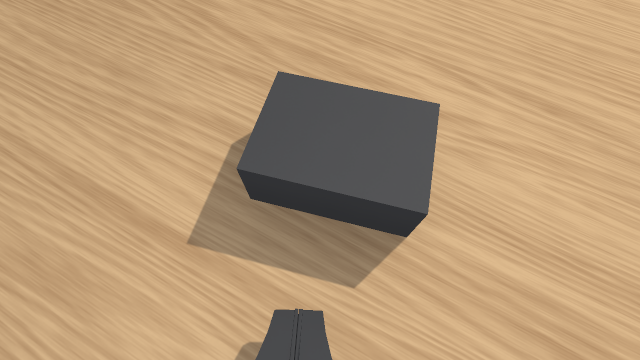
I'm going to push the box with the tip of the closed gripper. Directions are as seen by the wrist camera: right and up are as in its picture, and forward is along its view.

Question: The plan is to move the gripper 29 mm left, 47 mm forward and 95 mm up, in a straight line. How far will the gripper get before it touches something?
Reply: About 38 mm

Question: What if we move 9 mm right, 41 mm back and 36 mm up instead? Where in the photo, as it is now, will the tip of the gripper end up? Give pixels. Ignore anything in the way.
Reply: [337, 206]

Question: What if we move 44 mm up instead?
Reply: [298, 169]

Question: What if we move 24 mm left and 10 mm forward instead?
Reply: [228, 303]
